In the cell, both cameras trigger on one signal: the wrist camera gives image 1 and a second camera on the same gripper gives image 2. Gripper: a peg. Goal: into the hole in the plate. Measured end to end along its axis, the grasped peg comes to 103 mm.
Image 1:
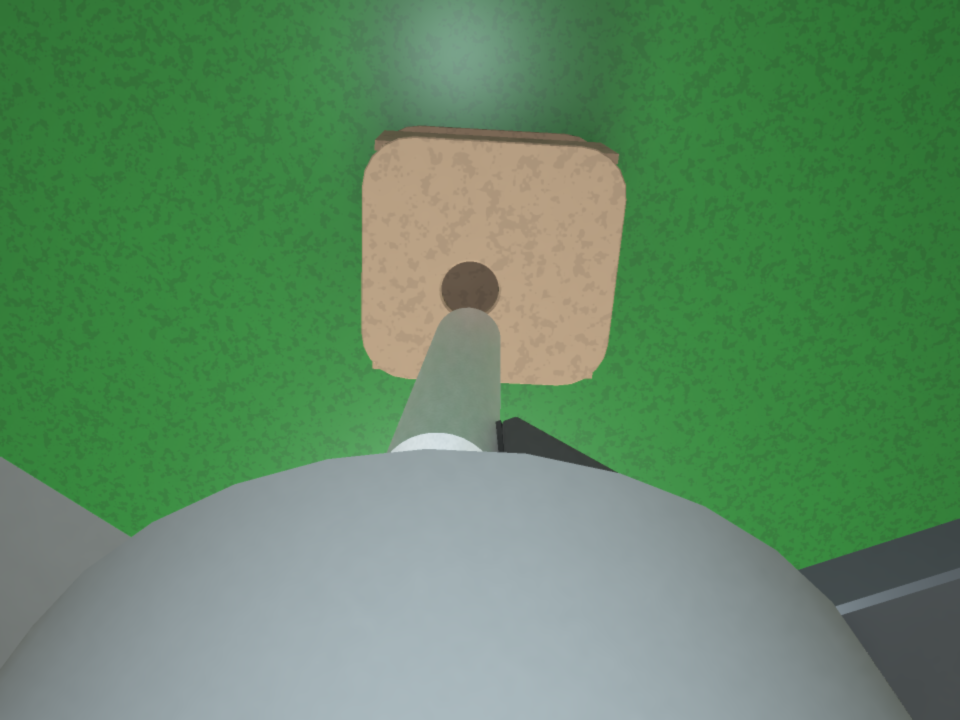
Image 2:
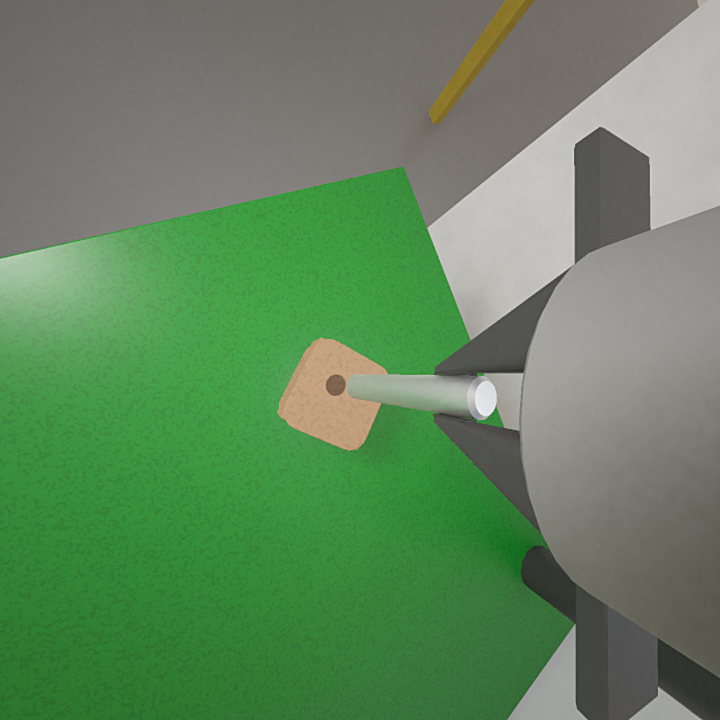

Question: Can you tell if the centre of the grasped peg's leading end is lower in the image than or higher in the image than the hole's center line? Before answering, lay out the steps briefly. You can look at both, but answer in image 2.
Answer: Tip at [355, 386], hole at [336, 385]
Gap along the axis ≈ 44.9 mm
Pushed straight in, it lands at [336, 384]
Its miss has a component of 1.3 px toward the top of the picture
Scale that way ≈ 1.15 px/mm
Offset = 1.3 / 1.15 = 1.1 mm
=> Higher
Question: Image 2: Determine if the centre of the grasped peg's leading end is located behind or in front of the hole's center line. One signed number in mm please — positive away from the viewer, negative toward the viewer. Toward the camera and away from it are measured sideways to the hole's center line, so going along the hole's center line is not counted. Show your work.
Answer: Image 2: tip at [355, 386], hole at [336, 385]
Image 1: tip at [468, 338], hole at [470, 290]
Let g be the gap along the axis, d the offset away from image 2's camera, and s the offset downward in image 2
s ≈ -1.2 mm
In image 2 it looks 13.7 mm out along the axis: 0.3 g + 0.95 d + 0.01 s = 13.7
In image 1 it looks 13.0 mm out along the axis: 0.28 g - 0.93 d - 0.22 s = 13.0
Solving: g = 45.6 mm, d = 0.0 mm
=> 0.0
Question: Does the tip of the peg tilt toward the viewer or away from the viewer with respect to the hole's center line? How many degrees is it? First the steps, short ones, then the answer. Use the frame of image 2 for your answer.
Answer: If it were straight, the peg would be seen about 22° from end-on
It's seen about 30° from end-on
Its rear end leans 30 - 22 = 8° away from the viewer, so its tip points toward the viewer
=> Toward, 8°
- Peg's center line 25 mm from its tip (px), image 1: [463, 361]
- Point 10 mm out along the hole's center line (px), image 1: [470, 299]
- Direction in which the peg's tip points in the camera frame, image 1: [0.03, -0.24, 0.97]
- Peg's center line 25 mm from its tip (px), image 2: [375, 388]
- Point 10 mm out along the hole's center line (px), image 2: [340, 385]
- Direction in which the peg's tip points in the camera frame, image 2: [-0.51, 0.02, 0.86]
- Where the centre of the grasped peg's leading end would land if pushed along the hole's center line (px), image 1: [466, 290]
